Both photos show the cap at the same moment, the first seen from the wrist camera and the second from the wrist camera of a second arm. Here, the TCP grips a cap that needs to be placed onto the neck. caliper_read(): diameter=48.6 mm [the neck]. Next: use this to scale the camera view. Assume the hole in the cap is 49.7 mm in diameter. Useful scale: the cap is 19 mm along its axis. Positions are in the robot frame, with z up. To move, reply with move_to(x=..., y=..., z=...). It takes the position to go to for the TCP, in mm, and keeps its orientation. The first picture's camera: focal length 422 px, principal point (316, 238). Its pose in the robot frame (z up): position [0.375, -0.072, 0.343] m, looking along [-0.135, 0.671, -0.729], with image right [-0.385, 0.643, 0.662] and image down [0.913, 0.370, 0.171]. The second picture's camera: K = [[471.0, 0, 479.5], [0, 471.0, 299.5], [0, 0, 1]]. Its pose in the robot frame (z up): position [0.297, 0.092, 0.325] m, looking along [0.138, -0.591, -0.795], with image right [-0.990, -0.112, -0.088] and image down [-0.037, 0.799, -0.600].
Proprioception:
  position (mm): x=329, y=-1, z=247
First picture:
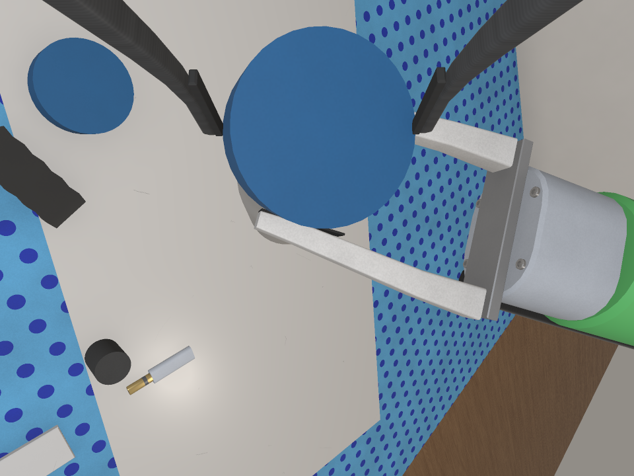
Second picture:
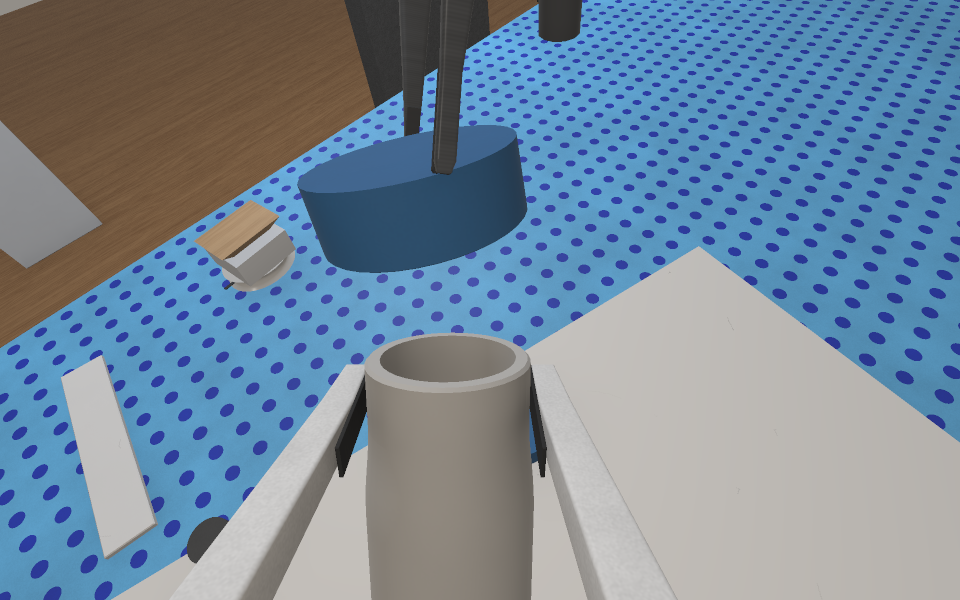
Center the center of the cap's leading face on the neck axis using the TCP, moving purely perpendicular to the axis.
move_to(x=325, y=-6, z=243)
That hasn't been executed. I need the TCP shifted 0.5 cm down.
move_to(x=329, y=-1, z=242)
